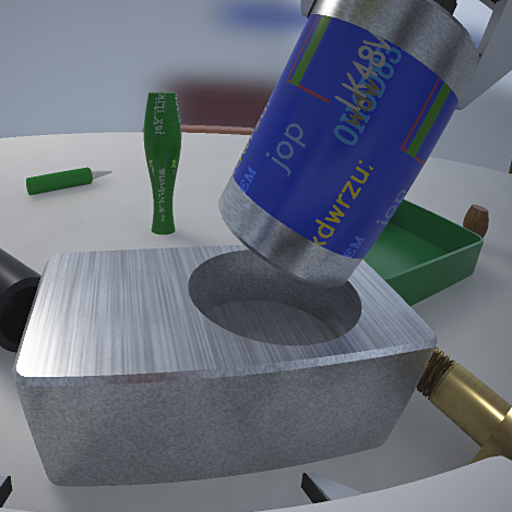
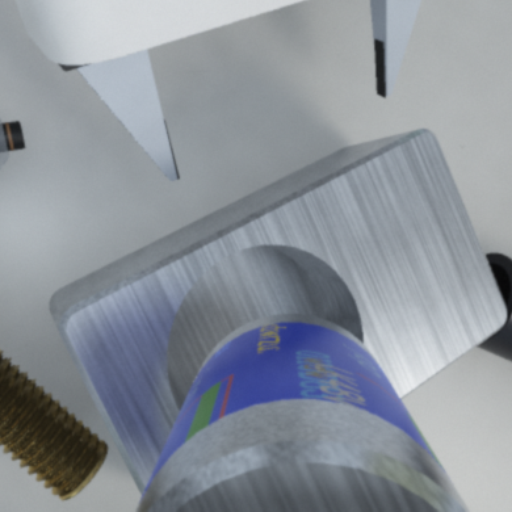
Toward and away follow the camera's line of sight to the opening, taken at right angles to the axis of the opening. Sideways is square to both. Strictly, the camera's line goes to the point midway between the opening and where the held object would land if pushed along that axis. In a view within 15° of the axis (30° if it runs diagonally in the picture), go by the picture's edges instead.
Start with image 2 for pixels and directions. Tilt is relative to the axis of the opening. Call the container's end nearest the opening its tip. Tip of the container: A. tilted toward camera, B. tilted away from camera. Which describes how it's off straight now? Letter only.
B
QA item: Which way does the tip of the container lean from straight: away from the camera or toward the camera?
The tip leans 18° away from the camera.
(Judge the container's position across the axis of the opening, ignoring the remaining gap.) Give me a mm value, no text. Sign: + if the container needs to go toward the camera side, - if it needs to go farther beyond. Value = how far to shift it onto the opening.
8.2
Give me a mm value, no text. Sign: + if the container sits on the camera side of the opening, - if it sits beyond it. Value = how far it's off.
-8.2
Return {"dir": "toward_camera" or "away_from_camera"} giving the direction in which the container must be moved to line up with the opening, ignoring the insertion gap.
{"dir": "toward_camera"}
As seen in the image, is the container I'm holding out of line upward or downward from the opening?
downward
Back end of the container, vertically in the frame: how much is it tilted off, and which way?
14°, down
